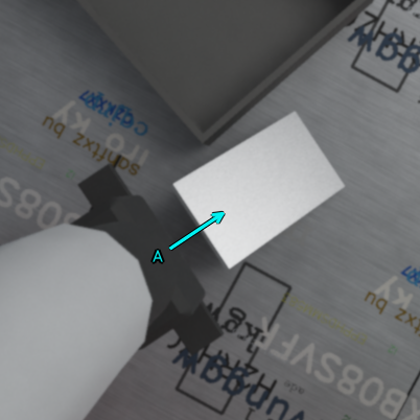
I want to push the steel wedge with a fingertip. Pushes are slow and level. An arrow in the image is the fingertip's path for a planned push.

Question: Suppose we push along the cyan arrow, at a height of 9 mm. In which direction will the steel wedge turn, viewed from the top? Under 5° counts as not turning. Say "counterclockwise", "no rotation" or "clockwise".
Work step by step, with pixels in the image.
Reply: The push goes from (170, 248) to (222, 213).
In the image, it goes mostly right.
The center of mass is at (246, 197).
The push's line passes through the center of mass.
Pushing right, through the center of mass, slides it with almost no turn.
Answer: no rotation
